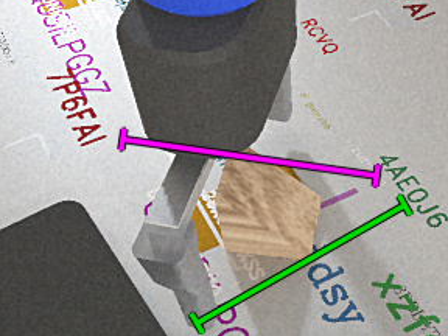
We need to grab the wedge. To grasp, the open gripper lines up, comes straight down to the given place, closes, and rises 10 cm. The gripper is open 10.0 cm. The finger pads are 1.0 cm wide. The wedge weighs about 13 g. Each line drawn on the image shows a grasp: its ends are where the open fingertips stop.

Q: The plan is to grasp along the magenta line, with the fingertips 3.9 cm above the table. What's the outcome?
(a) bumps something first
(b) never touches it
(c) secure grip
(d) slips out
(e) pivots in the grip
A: b
